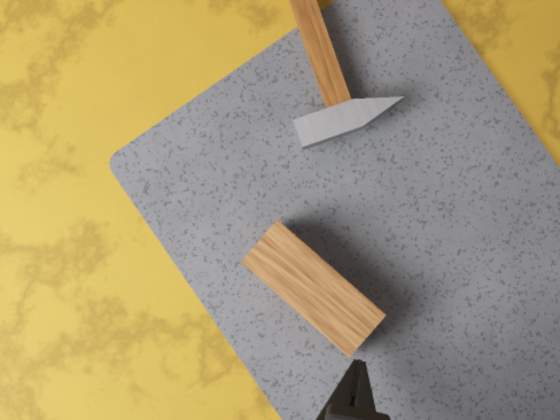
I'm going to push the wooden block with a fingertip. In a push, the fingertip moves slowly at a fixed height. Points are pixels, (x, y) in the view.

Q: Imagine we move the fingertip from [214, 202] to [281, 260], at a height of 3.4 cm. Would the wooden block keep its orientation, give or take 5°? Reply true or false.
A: true
